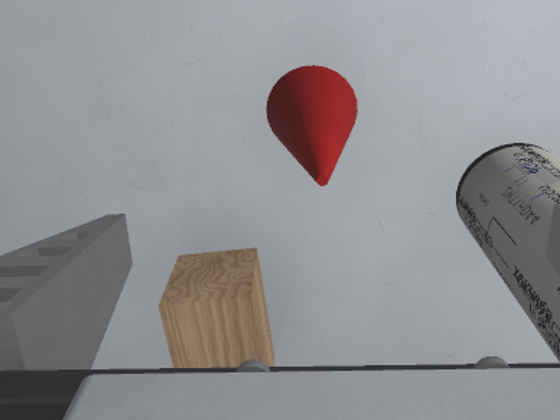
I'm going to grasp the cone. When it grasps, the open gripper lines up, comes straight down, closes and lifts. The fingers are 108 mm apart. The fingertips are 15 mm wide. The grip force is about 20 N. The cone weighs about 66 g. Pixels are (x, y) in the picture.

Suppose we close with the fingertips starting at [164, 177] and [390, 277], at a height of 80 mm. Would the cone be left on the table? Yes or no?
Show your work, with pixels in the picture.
Way in: clear.
Between the pads: nothing. They close 20 mm to the side of it.
Answer: Yes
